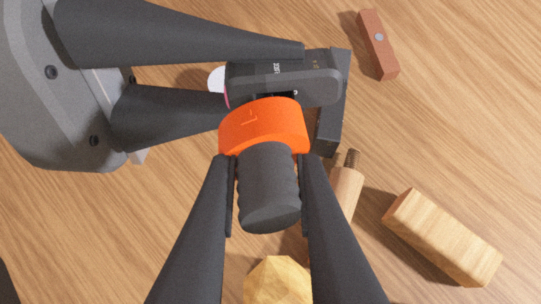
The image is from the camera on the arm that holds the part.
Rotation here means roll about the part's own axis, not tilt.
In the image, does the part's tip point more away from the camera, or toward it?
Away
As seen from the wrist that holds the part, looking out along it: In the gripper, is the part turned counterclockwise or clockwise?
Counterclockwise
